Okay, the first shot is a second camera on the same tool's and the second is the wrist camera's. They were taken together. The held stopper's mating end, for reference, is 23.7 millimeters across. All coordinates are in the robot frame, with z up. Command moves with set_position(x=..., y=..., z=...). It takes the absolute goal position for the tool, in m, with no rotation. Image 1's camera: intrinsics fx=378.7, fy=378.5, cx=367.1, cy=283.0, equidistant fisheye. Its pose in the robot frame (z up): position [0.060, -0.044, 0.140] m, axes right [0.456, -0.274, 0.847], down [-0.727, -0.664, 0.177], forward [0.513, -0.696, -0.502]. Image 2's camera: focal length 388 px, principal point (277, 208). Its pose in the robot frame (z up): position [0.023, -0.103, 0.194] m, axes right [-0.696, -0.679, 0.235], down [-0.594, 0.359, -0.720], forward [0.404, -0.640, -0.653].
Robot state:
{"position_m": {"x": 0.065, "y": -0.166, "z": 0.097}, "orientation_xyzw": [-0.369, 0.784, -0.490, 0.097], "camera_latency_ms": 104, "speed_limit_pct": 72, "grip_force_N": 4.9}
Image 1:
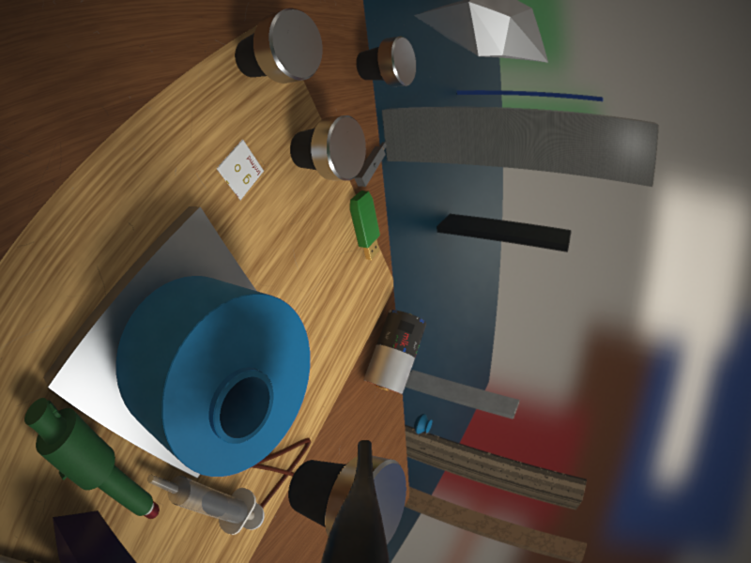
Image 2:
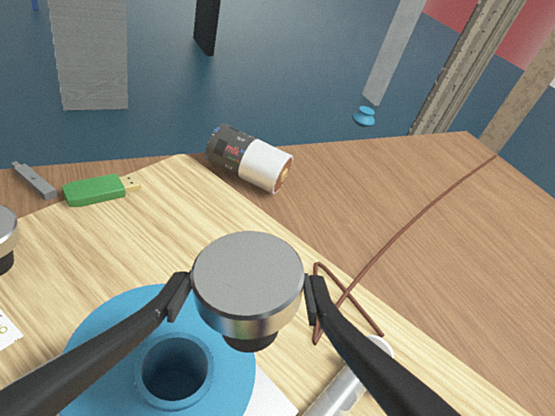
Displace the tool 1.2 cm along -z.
set_position(x=0.065, y=-0.166, z=0.085)
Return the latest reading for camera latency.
104 ms
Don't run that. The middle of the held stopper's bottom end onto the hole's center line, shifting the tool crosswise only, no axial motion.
set_position(x=0.078, y=-0.147, z=0.097)
